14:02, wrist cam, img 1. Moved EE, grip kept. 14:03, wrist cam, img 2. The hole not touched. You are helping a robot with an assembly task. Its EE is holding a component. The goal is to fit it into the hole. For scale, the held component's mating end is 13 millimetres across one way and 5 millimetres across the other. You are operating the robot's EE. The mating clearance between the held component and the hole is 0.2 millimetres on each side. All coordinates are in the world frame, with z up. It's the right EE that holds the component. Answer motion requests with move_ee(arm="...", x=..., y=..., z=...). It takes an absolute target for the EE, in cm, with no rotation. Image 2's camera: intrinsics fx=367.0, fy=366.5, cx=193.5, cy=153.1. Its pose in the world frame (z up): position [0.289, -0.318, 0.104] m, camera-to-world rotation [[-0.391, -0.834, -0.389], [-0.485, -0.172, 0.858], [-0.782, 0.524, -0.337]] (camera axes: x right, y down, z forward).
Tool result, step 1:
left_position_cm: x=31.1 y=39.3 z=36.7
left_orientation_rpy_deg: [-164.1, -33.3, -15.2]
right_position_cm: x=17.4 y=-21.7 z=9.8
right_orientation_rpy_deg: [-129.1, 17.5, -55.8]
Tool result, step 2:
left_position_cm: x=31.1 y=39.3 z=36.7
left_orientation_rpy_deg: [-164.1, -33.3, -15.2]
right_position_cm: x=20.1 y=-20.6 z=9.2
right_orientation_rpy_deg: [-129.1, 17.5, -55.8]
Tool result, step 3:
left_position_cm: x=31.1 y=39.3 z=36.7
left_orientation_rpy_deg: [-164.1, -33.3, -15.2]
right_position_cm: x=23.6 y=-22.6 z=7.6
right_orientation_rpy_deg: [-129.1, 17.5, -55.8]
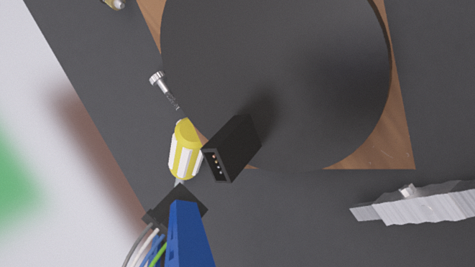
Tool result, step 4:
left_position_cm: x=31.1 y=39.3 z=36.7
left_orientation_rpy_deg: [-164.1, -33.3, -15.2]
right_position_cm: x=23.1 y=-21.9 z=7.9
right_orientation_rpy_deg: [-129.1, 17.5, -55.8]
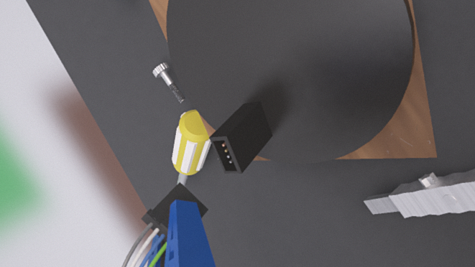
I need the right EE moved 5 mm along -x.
move_ee(arm="right", x=22.6, y=-21.9, z=7.9)

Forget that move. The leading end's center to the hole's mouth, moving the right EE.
move_ee(arm="right", x=23.3, y=-21.1, z=5.8)
